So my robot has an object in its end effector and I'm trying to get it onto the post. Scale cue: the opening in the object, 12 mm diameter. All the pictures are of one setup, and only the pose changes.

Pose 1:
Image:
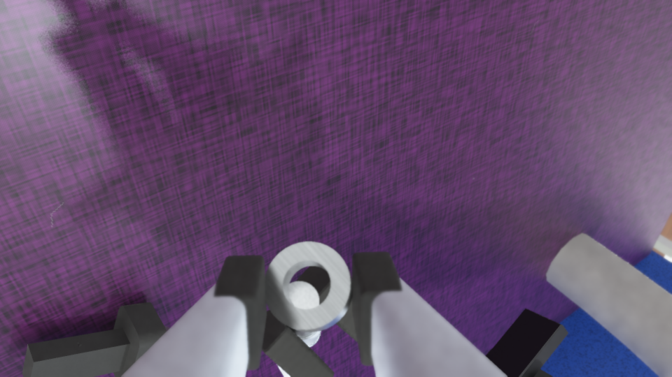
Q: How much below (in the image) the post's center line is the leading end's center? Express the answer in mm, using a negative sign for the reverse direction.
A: -1.8
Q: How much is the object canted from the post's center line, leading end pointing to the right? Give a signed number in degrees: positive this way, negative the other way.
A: 10.1
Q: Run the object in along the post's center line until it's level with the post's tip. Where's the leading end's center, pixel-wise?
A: [311, 294]
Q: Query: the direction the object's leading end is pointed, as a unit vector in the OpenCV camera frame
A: [0.14, 0.33, 0.93]
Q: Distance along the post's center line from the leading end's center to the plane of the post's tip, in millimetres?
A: Can't tell exactly from nearly end-on: probably 0 to 13 mm. A side view would help.

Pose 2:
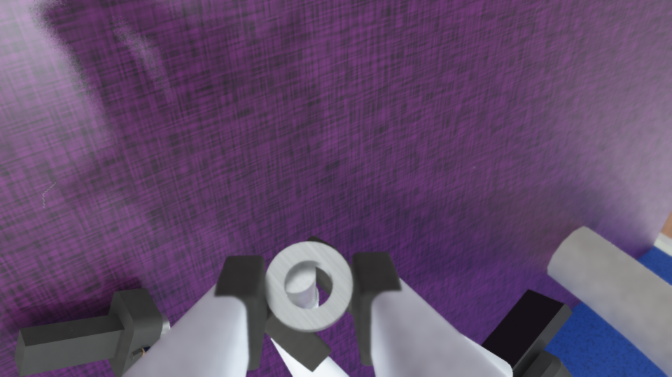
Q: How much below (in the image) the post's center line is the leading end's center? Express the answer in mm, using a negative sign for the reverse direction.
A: 4.6
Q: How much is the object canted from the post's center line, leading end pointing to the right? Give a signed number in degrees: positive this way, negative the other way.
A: 1.5
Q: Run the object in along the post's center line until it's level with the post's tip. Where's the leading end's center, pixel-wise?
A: [309, 289]
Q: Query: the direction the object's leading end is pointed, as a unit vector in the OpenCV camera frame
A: [-0.01, 0.34, 0.94]
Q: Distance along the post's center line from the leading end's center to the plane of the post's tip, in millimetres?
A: Can't tell exactly from nearly end-on: probably 0 to 4 mm. A side view would help.

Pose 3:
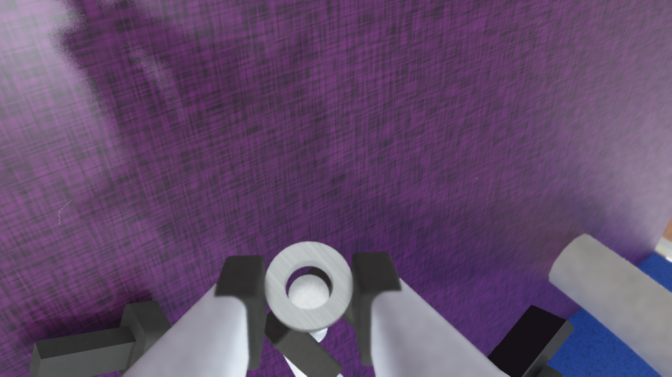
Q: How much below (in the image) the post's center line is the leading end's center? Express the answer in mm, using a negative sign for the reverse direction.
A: 0.1
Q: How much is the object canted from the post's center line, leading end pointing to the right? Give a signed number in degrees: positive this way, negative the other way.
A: -0.1
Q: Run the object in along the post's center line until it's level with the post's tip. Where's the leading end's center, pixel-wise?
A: [309, 295]
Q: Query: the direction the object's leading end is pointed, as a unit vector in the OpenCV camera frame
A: [-0.04, 0.34, 0.94]
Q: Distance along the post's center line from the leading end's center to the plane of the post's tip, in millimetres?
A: Can't tell exactly from nearly end-on: probably 0 to 13 mm. A side view would help.

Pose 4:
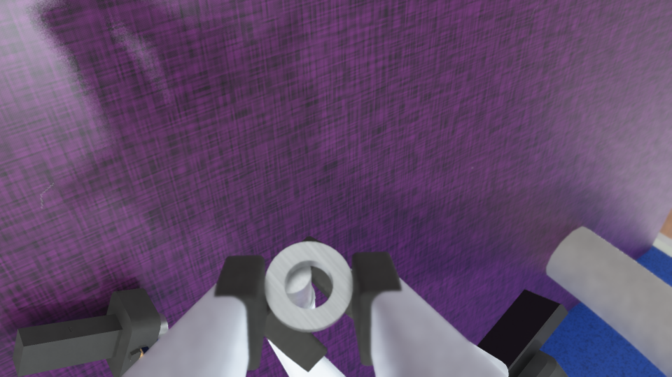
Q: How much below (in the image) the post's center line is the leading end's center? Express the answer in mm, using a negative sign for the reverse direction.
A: 4.7
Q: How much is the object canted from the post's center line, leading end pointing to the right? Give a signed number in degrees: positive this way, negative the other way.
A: 0.0
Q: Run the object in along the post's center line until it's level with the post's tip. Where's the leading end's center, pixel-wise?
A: [309, 290]
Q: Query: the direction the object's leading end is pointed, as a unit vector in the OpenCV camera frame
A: [-0.04, 0.34, 0.94]
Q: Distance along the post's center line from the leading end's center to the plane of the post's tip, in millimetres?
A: Can't tell exactly from nearly end-on: probably 0 to 5 mm. A side view would help.

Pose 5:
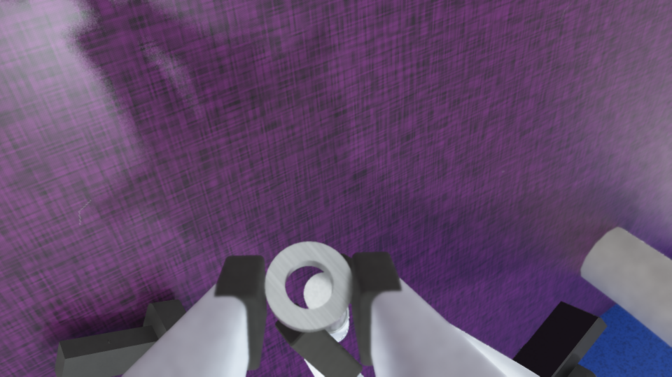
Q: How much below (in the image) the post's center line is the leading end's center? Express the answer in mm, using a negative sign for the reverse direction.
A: -0.4
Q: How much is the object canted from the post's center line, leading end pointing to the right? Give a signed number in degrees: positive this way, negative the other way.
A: -5.2
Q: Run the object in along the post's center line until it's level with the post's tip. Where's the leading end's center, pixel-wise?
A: [309, 291]
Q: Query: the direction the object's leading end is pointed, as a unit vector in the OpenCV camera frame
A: [-0.08, 0.34, 0.94]
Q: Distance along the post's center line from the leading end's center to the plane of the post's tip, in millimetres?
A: Can't tell exactly from nearly end-on: probably 0 to 8 mm. A side view would help.

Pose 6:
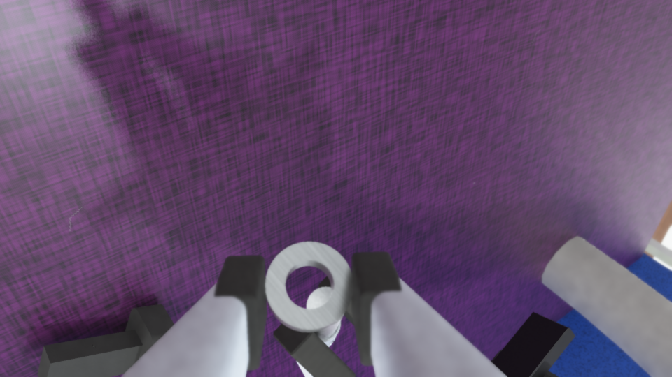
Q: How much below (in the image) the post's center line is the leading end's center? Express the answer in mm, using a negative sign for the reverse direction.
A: -2.0
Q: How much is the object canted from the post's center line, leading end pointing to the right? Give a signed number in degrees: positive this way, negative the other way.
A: -3.1
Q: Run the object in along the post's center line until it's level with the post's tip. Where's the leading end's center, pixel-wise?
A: [307, 298]
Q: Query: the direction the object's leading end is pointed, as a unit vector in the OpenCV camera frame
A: [-0.11, 0.34, 0.93]
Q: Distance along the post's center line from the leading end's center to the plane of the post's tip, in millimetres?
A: Can't tell exactly from nearly end-on: probably 3 to 20 mm. A side view would help.
